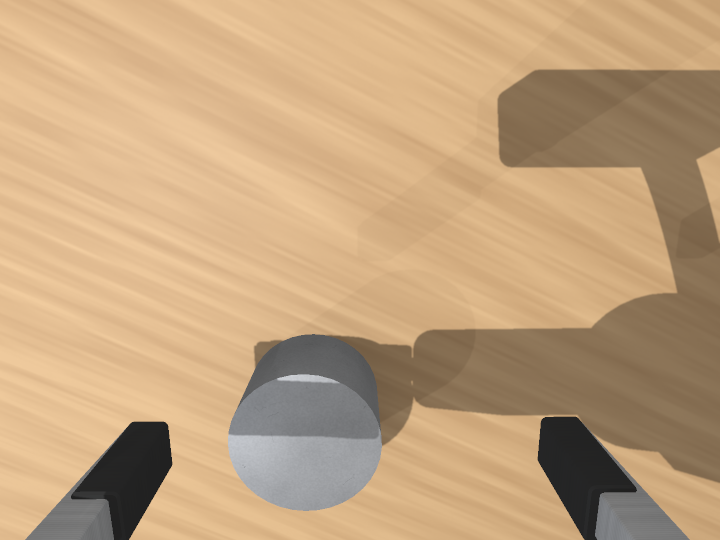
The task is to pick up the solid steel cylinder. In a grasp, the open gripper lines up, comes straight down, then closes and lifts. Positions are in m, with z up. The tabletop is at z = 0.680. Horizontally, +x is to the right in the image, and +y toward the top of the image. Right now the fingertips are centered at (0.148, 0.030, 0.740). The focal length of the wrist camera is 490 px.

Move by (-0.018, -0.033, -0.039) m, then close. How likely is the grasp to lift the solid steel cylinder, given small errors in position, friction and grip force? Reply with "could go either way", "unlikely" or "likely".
could go either way

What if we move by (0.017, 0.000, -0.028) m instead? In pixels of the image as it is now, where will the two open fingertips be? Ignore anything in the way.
(253, 394) and (559, 391)

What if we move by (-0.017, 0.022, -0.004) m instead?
(107, 363) and (478, 359)
